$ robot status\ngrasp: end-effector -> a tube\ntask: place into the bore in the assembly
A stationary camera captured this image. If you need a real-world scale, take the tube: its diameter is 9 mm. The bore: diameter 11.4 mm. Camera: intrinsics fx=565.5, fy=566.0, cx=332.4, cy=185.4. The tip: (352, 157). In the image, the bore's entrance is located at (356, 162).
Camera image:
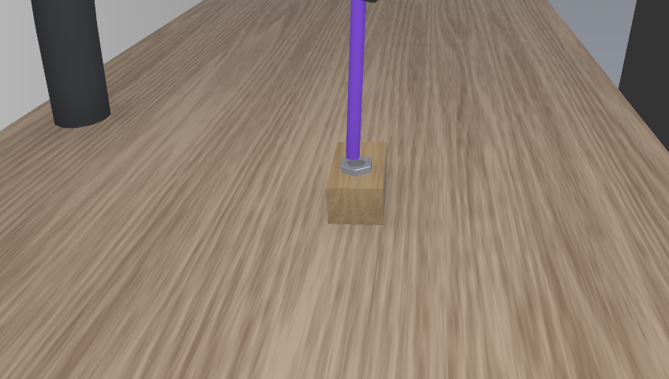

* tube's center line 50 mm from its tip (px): (355, 82)
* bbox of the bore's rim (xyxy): [347, 158, 364, 166]
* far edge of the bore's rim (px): (356, 158)
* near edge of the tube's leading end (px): (352, 159)
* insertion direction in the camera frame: [0.05, 0.87, 0.50]
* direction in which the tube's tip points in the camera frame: [-0.02, 0.90, 0.43]
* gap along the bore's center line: 4 mm
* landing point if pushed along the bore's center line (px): (352, 162)

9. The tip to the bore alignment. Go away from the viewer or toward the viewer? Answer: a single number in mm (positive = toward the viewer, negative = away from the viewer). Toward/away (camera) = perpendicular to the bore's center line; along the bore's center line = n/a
-1

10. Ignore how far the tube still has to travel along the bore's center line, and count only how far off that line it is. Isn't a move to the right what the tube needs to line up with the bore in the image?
Yes

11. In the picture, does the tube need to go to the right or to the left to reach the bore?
It needs to go to the right.

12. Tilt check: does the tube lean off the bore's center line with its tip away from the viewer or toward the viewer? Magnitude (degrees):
toward, 4°

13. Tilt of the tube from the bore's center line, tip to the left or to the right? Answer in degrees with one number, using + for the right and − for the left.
-4

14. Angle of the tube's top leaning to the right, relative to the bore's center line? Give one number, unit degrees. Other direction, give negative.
4
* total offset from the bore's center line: 2 mm
